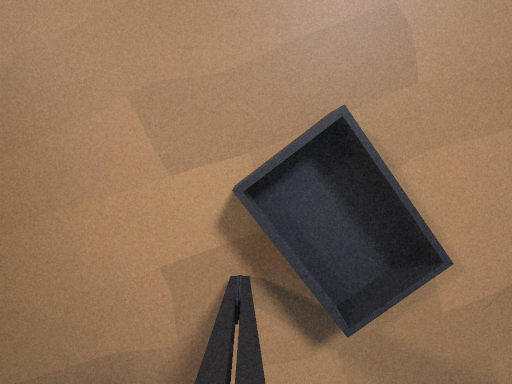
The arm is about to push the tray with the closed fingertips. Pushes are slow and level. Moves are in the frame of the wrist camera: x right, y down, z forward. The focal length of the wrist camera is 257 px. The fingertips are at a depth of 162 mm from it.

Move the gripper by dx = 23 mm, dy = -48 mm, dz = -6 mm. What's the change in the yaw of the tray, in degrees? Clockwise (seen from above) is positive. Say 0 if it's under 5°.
20
